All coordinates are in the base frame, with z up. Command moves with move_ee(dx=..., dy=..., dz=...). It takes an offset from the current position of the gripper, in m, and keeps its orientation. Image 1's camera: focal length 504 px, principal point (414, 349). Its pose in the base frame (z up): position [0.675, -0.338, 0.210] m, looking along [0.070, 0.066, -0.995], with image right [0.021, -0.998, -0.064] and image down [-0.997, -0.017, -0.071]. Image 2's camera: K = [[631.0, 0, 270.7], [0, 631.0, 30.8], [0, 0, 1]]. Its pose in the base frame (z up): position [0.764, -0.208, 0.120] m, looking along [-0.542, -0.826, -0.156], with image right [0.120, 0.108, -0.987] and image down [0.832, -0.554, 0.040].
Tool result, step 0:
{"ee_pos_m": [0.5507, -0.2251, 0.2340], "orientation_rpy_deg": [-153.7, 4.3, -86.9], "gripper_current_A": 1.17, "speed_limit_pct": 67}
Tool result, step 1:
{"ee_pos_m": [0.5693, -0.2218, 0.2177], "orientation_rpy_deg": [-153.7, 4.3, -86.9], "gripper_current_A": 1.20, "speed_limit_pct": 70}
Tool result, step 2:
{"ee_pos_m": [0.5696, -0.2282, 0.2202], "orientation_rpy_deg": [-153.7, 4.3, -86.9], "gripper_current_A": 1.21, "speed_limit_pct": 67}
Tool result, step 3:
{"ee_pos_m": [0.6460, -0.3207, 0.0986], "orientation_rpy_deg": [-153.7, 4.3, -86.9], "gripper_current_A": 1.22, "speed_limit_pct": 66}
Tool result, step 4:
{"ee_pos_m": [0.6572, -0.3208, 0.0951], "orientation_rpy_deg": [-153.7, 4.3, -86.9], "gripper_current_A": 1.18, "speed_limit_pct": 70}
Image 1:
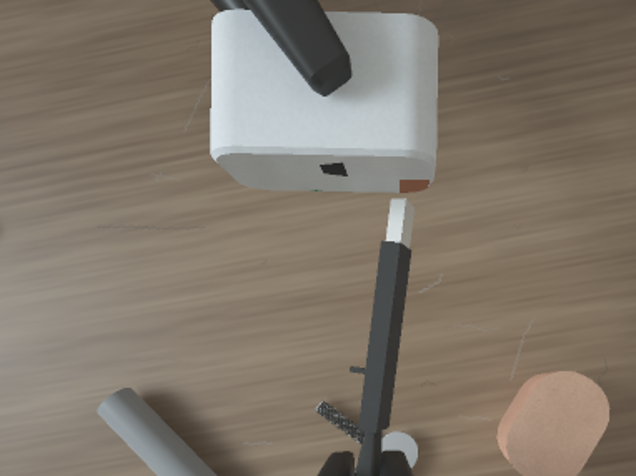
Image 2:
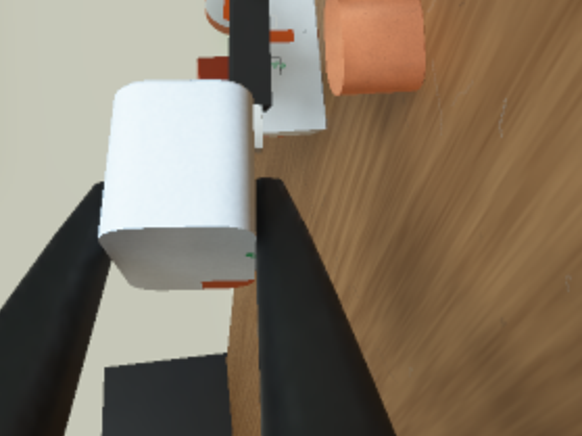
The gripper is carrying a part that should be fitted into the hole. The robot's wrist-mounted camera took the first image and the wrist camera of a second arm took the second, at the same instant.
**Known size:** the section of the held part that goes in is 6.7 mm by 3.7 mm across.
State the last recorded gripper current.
1.18 A

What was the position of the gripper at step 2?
[0.5696, -0.2282, 0.2202]

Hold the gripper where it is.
move_ee(dx=0.0000, dy=0.0000, dz=0.0000)
